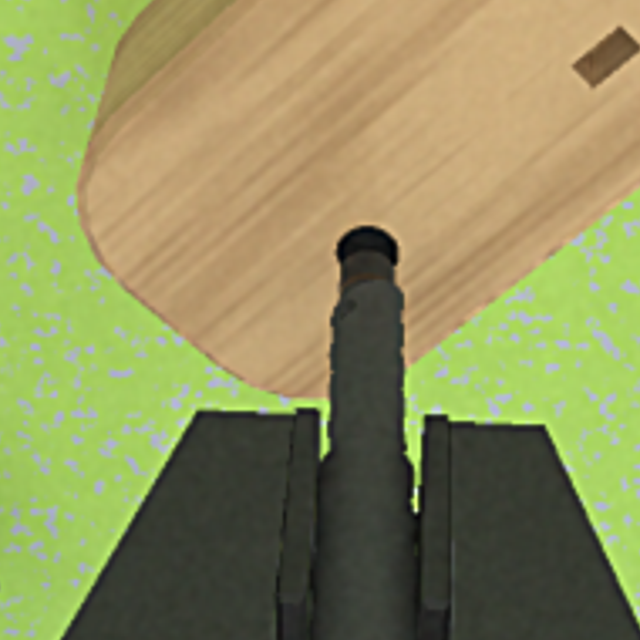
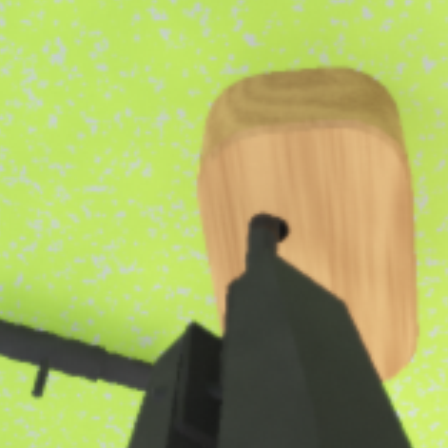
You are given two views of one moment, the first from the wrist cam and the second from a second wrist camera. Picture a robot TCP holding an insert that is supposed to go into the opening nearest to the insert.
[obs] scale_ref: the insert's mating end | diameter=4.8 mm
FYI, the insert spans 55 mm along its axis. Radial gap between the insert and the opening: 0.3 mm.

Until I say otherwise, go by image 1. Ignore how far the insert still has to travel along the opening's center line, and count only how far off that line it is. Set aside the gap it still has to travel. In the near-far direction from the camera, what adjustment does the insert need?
Move it nearer the camera.
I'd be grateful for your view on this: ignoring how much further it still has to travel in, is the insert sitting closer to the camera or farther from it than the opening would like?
farther
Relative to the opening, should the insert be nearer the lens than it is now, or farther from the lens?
Nearer
